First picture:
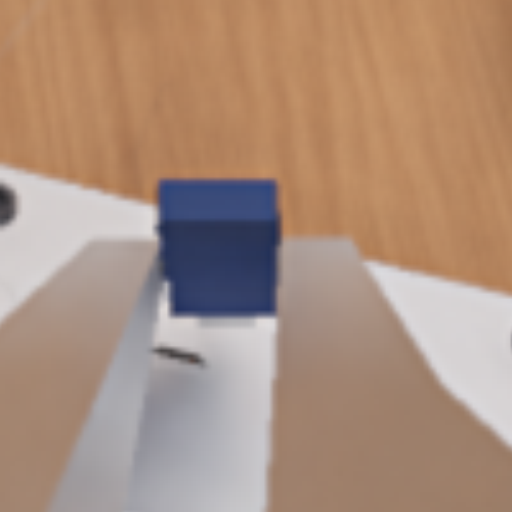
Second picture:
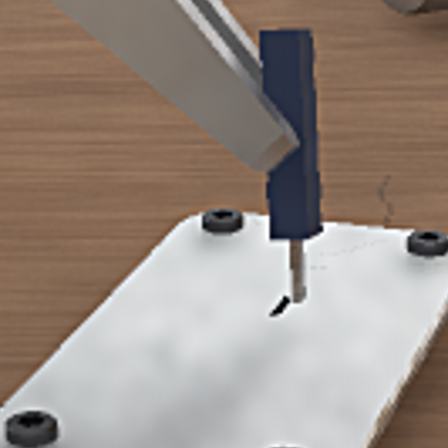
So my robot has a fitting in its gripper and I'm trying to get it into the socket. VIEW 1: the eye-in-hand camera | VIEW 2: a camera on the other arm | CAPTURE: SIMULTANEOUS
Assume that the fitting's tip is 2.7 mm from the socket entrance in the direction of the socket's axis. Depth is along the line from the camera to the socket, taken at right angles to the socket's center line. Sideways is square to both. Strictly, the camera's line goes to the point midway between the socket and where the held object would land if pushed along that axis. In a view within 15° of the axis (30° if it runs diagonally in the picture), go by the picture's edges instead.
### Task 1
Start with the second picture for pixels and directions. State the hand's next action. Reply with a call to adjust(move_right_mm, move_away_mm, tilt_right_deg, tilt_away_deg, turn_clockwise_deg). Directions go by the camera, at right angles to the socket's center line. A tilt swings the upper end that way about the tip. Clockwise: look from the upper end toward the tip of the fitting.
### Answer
adjust(-1.9, 4.7, 4, -16, 8)
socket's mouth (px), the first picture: [178, 354]
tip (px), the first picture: [227, 325]
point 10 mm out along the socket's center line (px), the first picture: [201, 307]
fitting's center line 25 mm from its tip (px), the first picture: [217, 214]
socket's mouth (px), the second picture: [281, 306]
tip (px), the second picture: [300, 300]
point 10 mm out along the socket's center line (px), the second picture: [282, 218]
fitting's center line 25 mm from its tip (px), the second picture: [287, 59]
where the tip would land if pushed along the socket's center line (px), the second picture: [299, 324]
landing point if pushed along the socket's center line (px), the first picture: [221, 337]
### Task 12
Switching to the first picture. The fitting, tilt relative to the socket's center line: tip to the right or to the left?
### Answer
right
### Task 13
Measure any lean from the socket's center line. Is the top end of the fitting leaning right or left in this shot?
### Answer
Left.
